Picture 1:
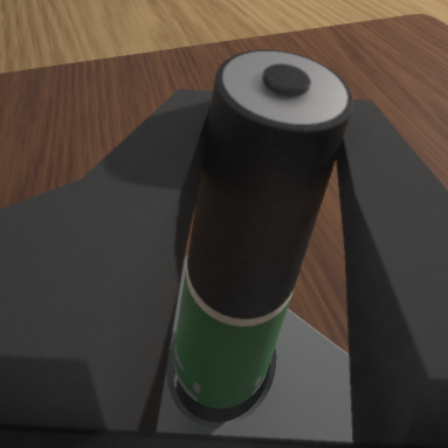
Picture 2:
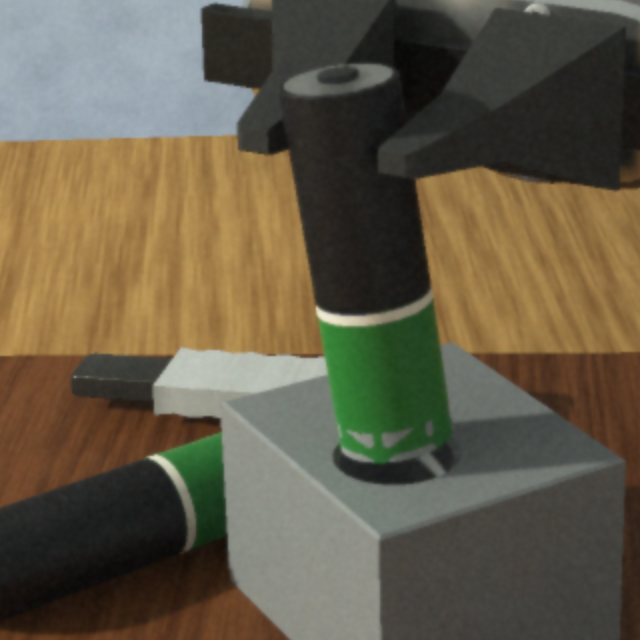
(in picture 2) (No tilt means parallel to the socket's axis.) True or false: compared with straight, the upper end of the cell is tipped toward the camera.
False

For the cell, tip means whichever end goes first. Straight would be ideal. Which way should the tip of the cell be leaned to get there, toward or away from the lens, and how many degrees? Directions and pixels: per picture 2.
Away from the lens, 3°

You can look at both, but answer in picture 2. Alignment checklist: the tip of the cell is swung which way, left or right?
right
